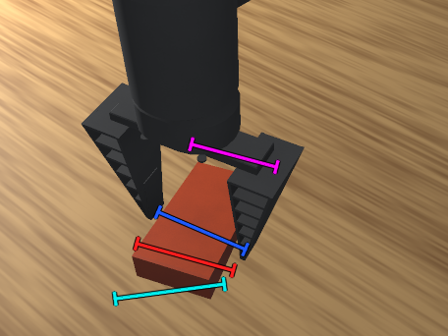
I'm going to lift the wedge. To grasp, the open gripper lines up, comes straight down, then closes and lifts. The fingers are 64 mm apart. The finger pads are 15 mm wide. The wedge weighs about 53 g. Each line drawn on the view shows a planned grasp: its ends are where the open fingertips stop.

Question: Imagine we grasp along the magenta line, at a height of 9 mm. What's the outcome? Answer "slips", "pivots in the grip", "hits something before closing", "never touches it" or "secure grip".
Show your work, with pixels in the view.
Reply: Open fingertips: (191, 144) and (276, 167)
Way in: clear.
Between the pads: nothing. They close 32 mm to the side of it.
Answer: never touches it
